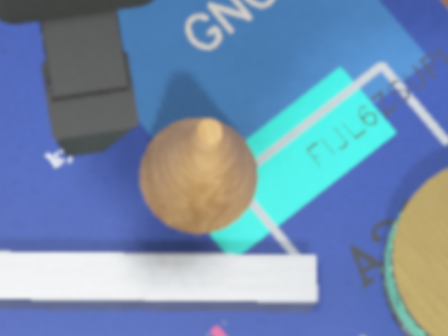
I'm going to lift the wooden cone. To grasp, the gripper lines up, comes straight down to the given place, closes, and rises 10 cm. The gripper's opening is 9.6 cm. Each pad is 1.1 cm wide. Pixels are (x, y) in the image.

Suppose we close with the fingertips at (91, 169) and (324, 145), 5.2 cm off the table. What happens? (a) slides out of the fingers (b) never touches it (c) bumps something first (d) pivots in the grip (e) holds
e
